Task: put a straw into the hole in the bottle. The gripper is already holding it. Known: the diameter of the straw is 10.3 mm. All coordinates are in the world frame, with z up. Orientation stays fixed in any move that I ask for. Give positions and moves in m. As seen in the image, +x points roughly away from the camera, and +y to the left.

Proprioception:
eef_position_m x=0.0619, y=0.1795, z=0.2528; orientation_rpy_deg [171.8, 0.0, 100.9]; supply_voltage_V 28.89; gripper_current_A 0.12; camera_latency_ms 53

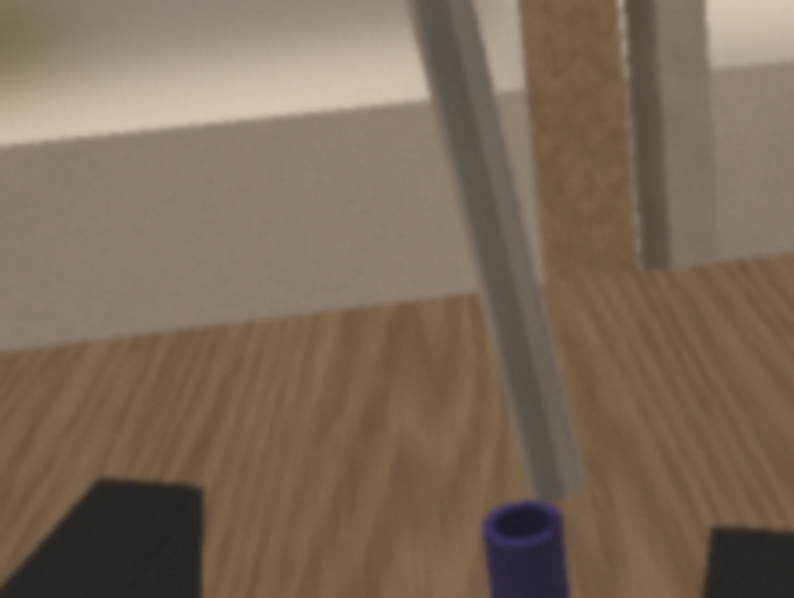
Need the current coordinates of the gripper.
x=0.0619, y=0.1795, z=0.2528
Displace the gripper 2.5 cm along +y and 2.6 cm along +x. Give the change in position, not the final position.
x=0.0260, y=0.0250, z=0.0000
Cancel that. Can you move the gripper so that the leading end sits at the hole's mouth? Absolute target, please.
x=0.0635, y=0.1863, z=0.2445
